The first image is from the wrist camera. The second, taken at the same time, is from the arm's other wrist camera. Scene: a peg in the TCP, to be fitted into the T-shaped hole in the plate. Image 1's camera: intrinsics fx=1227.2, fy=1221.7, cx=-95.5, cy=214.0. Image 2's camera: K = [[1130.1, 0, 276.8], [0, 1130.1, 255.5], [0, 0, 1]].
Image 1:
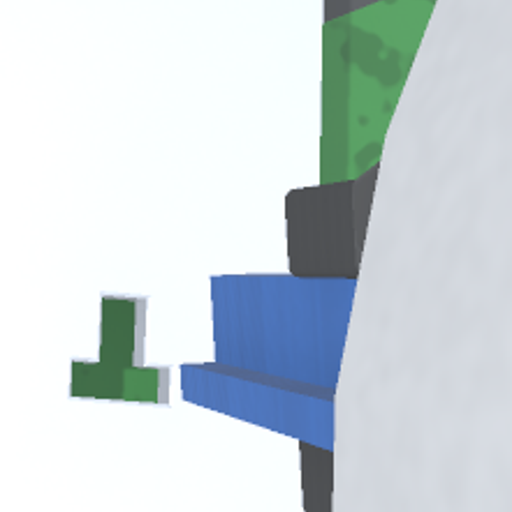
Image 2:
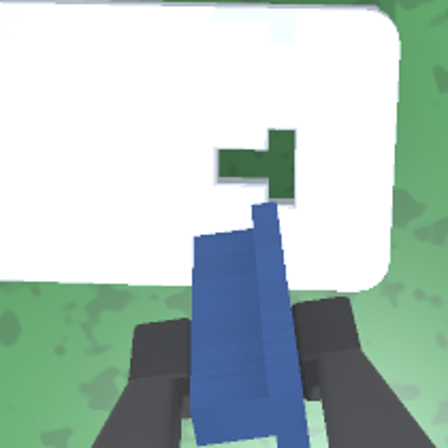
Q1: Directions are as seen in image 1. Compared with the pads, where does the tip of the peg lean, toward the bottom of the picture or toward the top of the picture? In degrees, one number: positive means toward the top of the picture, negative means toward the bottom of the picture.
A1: 0
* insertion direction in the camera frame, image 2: [0.05, -0.36, 0.93]
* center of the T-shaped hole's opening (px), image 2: [255, 167]
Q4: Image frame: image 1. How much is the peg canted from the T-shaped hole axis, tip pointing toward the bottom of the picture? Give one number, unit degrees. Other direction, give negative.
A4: -5
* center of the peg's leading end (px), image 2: [238, 246]
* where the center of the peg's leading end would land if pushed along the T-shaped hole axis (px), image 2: [255, 176]
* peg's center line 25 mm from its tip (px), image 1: [338, 350]
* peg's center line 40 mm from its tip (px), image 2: [247, 390]
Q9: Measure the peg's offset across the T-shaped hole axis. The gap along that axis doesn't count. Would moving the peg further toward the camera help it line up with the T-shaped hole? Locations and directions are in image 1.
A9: No
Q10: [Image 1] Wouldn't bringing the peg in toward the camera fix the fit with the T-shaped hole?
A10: No
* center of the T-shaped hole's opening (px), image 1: [123, 348]
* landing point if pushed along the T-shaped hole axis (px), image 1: [112, 347]
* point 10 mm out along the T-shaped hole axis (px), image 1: [152, 345]
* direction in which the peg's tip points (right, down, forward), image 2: [-0.06, -0.45, 0.89]
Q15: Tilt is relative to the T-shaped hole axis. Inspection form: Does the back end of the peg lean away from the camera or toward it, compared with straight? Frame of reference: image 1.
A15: The back end leans 7° toward the camera.
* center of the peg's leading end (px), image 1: [238, 335]
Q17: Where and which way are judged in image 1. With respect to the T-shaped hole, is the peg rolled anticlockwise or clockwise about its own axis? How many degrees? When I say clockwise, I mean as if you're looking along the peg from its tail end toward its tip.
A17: anticlockwise, 8°
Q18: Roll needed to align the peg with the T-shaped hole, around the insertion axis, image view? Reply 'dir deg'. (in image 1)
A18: cw 8
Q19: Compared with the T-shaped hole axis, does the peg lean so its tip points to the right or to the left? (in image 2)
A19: left
